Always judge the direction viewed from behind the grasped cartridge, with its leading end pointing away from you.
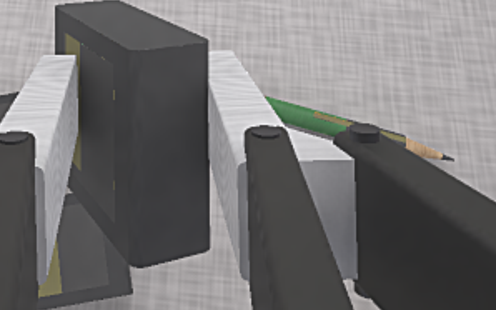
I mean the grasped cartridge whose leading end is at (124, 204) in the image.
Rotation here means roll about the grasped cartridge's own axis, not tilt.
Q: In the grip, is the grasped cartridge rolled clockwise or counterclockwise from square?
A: counterclockwise

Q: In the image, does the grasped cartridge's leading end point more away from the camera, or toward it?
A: away
